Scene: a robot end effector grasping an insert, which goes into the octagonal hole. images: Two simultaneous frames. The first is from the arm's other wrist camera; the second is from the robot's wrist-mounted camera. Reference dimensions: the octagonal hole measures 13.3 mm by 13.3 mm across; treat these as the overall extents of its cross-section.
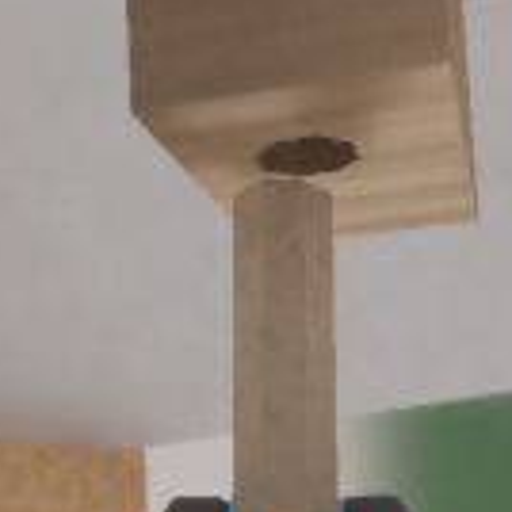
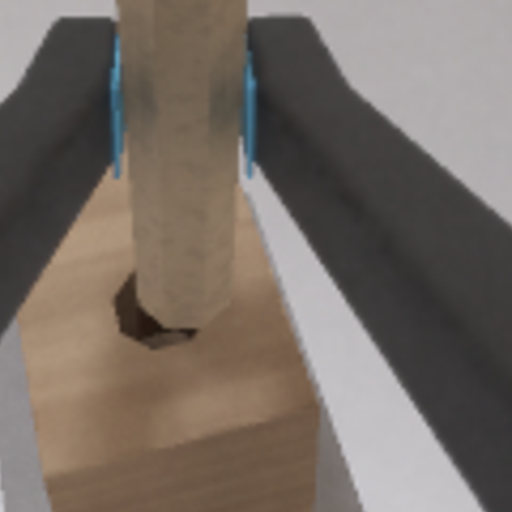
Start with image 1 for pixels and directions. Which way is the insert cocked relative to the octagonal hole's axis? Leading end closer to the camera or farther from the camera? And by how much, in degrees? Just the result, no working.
Farther, 6 degrees

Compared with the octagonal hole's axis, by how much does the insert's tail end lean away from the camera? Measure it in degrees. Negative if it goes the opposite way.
-6

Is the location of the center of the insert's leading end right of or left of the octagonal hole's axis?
Left

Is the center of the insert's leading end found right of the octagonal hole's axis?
No

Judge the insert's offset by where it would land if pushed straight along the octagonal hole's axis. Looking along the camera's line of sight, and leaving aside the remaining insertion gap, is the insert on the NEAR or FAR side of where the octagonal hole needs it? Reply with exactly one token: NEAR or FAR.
NEAR

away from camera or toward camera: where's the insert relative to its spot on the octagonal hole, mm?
toward camera, 1.1 mm
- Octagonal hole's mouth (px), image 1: (307, 157)
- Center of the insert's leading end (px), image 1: (282, 200)
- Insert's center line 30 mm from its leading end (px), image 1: (284, 422)
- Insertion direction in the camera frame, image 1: [-0.05, -0.99, 0.11]
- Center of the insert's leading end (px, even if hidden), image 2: (184, 286)
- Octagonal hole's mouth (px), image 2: (161, 304)
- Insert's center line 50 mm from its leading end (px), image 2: (182, 68)
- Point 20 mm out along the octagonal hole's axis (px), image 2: (152, 221)
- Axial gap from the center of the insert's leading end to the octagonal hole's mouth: 6.0 mm
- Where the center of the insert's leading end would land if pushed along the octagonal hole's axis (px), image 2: (186, 310)
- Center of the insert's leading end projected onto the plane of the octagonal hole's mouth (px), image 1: (280, 156)
